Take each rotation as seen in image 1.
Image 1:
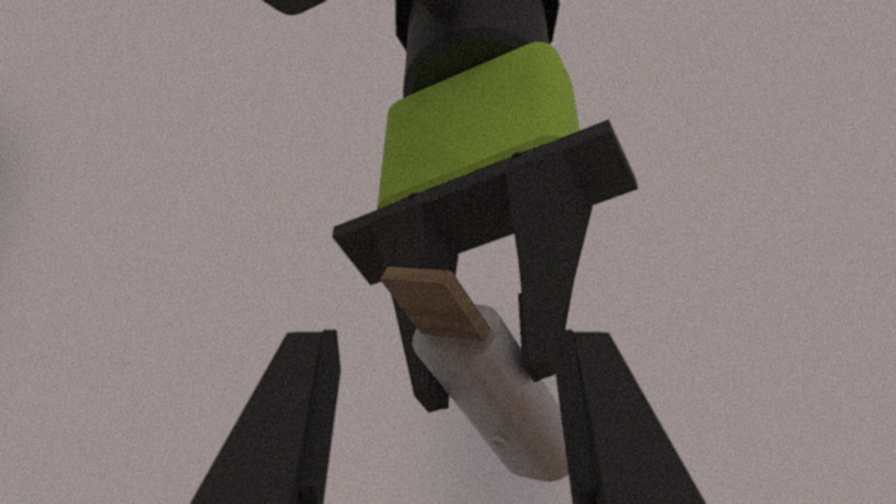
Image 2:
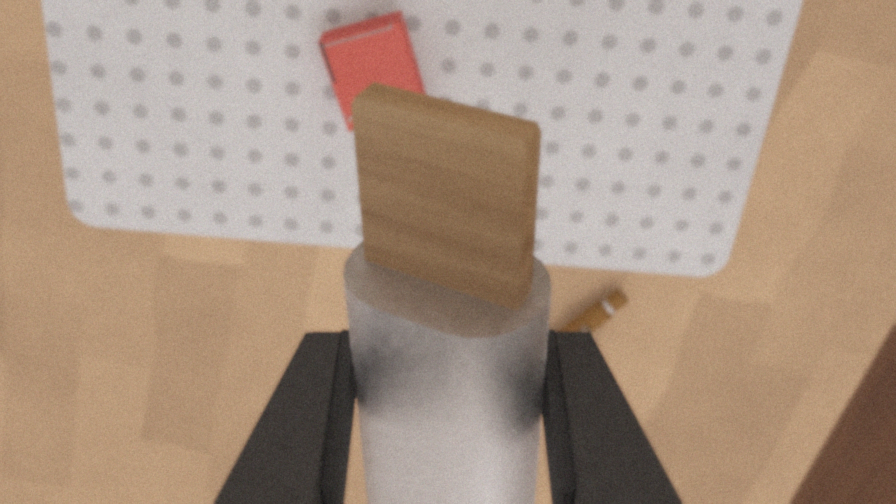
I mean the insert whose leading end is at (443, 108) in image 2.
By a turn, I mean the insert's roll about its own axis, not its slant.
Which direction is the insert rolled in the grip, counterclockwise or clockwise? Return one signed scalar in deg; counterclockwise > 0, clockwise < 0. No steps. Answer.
-28

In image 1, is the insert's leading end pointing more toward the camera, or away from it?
Toward

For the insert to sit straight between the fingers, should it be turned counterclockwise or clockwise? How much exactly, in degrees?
Counterclockwise, 28°
